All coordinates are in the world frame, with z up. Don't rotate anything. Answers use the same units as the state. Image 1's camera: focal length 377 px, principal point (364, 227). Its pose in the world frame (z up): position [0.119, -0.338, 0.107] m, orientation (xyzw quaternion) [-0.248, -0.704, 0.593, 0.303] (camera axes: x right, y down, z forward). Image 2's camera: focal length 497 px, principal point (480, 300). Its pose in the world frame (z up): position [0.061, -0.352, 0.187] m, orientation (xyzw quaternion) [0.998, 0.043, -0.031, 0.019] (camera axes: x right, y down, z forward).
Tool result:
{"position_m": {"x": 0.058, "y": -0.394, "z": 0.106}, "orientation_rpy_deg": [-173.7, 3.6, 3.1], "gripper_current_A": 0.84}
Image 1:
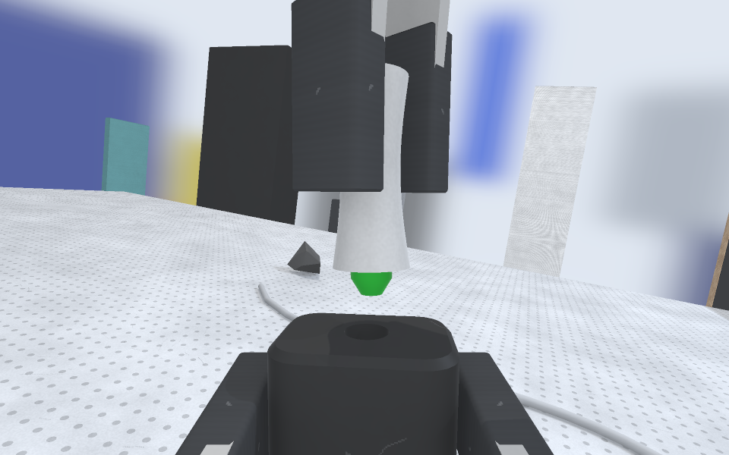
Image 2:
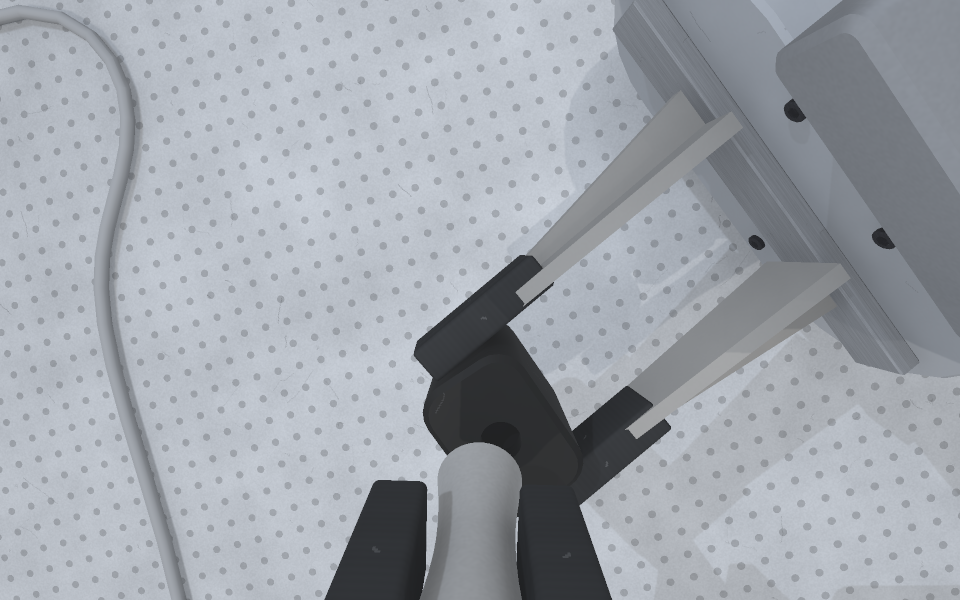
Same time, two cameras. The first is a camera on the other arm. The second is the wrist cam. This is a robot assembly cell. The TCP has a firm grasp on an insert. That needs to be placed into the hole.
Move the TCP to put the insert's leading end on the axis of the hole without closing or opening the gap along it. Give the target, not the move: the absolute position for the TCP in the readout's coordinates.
{"x": 0.062, "y": -0.391, "z": 0.106}

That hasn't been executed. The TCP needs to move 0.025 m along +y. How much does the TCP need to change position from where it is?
{"x": 0.000, "y": 0.025, "z": 0.000}
